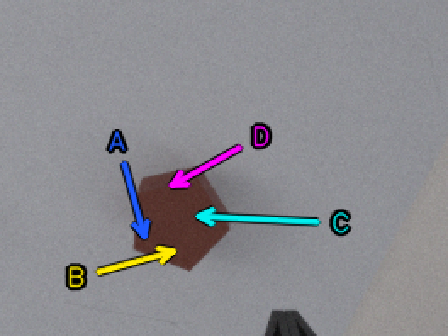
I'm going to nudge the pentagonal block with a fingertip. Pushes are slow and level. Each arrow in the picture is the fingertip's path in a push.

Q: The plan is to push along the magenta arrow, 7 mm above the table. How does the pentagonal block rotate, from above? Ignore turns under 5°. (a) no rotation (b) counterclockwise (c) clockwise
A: b
